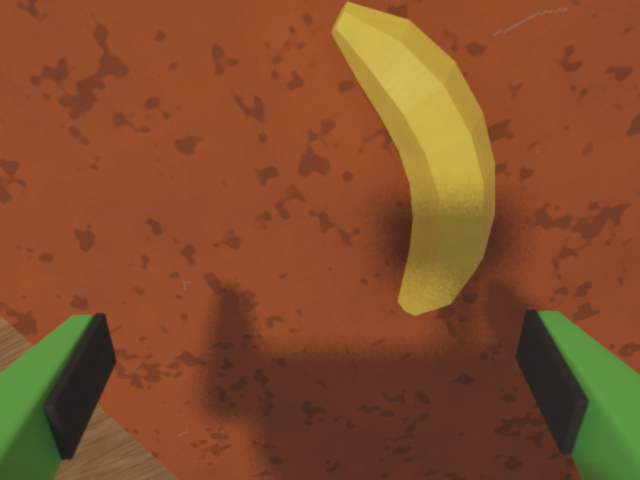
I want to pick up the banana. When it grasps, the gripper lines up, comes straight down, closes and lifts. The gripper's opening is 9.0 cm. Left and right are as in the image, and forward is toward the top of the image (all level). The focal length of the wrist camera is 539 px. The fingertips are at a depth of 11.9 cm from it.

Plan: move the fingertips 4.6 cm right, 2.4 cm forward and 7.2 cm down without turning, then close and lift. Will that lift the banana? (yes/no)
yes
